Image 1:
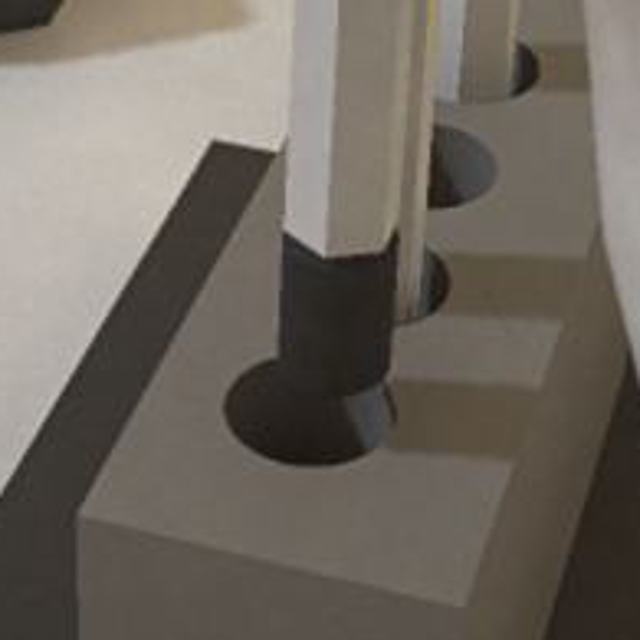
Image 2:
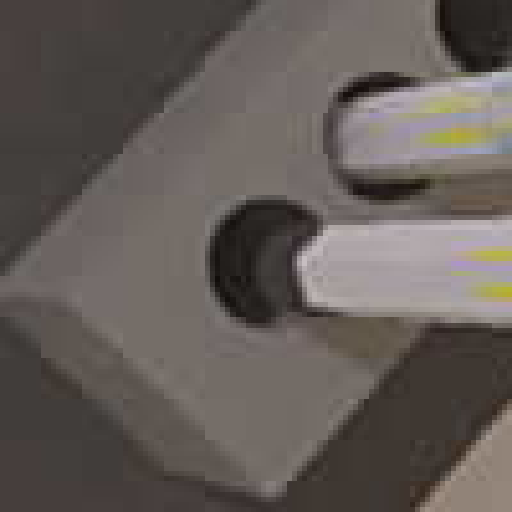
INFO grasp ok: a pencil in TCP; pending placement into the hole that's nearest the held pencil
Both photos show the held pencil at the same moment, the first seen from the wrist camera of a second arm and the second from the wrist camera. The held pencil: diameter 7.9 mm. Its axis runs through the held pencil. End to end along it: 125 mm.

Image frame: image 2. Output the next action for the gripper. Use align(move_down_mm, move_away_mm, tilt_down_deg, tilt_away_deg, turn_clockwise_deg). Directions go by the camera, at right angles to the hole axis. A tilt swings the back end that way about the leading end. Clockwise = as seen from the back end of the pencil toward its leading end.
align(-0.7, -1.3, 0, 0, 0)
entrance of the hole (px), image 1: [310, 409]
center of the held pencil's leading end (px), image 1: [333, 370]
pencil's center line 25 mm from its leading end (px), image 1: [350, 64]
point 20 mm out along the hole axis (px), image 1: [321, 171]
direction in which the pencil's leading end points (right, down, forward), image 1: [-0.04, 0.86, 0.51]
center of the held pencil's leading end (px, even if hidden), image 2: [296, 270]
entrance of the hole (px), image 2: [271, 263]
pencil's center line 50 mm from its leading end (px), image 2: [499, 272]
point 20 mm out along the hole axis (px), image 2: [338, 262]
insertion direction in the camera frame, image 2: [-0.32, 0.00, 0.95]
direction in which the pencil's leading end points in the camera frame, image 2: [-0.32, 0.00, 0.95]
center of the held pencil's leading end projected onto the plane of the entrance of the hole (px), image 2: [285, 270]
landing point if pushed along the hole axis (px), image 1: [331, 409]
